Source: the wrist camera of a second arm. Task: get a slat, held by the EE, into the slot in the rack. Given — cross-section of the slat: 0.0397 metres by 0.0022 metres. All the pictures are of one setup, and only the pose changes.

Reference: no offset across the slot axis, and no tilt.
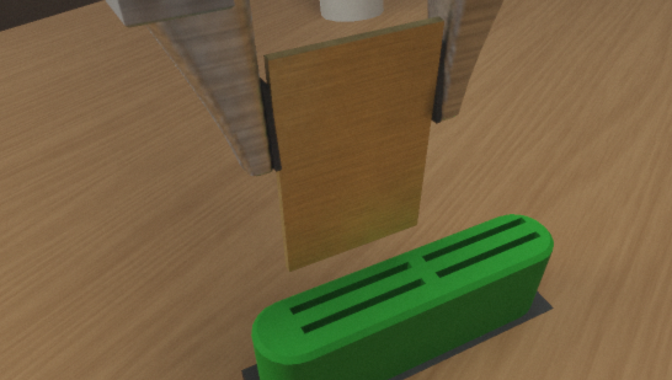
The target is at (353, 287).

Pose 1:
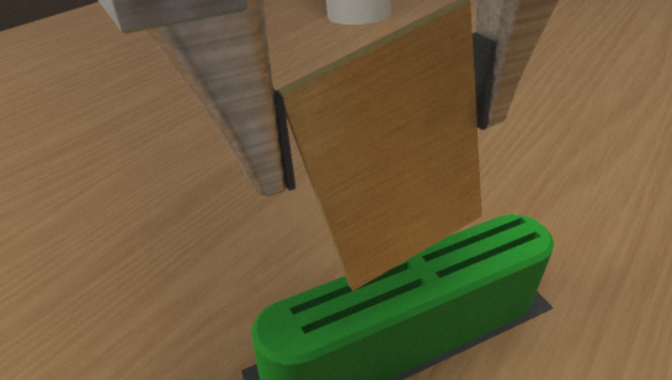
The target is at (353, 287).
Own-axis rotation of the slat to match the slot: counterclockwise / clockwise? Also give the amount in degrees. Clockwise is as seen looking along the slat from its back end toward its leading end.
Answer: 0°
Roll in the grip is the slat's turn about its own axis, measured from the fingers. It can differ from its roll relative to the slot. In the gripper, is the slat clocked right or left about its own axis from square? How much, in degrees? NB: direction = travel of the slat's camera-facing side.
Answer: 0°
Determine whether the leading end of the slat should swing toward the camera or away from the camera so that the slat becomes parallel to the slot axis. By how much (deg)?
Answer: toward, 5°
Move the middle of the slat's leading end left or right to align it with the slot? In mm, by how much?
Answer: left, 16.8 mm
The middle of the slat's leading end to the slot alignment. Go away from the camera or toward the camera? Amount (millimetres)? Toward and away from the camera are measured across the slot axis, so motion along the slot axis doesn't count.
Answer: away, 6.3 mm
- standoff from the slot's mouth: 23.7 mm
